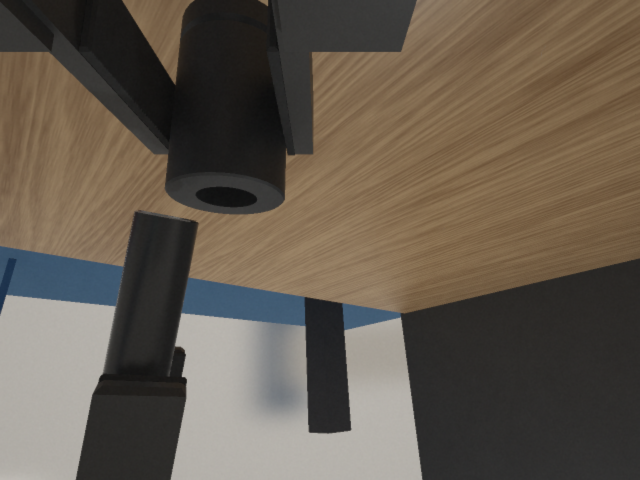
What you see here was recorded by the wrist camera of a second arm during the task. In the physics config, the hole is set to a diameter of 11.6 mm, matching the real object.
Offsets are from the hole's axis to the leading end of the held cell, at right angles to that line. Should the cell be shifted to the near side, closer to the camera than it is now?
No
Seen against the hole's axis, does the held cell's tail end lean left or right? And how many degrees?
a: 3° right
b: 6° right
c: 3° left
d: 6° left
d
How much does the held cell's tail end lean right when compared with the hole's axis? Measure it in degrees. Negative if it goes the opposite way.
-6
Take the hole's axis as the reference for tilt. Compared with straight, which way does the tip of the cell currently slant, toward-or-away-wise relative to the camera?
Toward the camera
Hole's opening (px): [226, 197]
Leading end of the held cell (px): [167, 215]
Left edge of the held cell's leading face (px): [136, 209]
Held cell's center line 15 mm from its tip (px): [151, 300]
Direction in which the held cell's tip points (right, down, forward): [0.19, -0.98, 0.01]
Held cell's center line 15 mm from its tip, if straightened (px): [159, 303]
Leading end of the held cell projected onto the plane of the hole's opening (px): [170, 185]
